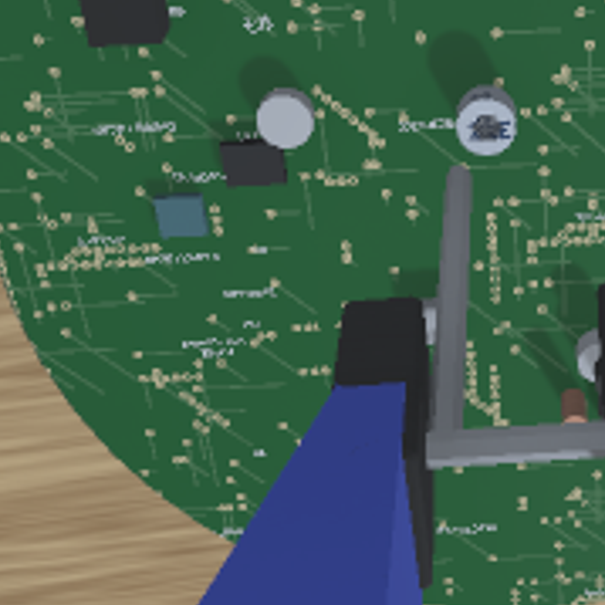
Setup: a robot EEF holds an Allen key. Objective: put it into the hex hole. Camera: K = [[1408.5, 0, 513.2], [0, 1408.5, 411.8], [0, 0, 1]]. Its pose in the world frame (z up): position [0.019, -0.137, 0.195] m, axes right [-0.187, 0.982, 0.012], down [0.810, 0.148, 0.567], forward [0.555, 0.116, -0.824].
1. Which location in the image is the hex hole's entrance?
[486, 127]

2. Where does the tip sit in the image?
[459, 175]

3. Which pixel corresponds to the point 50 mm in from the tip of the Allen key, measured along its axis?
[448, 381]

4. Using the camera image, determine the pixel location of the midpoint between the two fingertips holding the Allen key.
[514, 352]

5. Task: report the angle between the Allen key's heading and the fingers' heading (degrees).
2°

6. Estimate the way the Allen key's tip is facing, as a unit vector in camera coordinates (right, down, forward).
[-0.01, -0.54, 0.84]

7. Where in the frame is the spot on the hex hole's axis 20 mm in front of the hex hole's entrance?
[485, 195]

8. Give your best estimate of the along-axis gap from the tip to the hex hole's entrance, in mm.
9.9 mm

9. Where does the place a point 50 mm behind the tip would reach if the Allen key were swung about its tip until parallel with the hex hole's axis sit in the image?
[448, 397]

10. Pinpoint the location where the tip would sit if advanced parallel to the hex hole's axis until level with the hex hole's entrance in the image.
[460, 143]

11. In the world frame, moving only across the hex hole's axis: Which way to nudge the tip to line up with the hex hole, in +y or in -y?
+y

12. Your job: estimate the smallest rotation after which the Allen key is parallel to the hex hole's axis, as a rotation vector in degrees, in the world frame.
[0, 2, 0]

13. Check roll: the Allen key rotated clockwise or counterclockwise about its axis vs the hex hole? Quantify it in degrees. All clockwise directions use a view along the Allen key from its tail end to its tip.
Can't tell exactly from this view: somewhere between 4° clockwise and 31° counterclockwise. A closer look or another angle would help.

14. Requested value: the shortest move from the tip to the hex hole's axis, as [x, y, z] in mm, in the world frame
[-2.8, 2.9, 0.0]

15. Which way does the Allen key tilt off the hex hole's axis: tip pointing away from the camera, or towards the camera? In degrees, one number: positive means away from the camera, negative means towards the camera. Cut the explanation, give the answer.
2

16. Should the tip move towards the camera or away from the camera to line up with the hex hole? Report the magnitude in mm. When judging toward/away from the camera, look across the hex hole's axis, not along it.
towards, 2.3 mm

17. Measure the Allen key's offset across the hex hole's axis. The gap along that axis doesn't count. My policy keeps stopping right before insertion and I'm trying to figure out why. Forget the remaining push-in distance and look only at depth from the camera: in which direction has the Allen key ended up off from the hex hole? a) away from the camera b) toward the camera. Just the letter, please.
a
